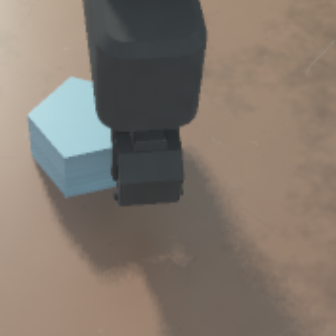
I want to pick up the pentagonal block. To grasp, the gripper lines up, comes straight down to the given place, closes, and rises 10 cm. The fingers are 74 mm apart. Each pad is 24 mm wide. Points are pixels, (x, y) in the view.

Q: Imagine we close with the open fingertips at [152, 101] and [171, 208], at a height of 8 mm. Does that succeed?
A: No
